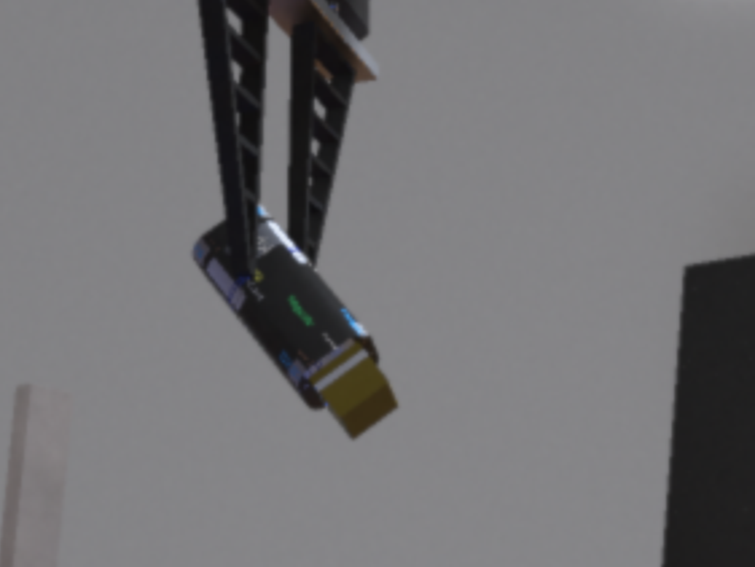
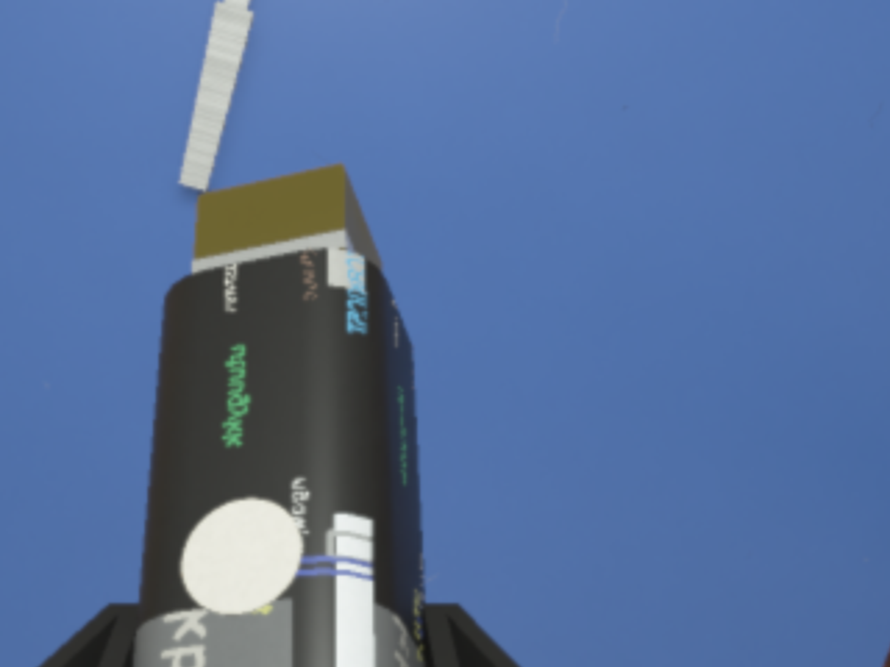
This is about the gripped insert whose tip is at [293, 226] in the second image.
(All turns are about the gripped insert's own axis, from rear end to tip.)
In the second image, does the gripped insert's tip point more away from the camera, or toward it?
Away
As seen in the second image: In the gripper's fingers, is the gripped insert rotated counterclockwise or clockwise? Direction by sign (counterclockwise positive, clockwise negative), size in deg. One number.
17
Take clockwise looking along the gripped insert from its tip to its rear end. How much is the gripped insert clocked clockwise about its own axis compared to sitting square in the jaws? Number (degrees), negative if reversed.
17
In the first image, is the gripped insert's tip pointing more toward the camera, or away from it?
Toward
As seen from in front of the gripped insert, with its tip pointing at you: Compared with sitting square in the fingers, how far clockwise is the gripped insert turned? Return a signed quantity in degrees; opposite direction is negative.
17
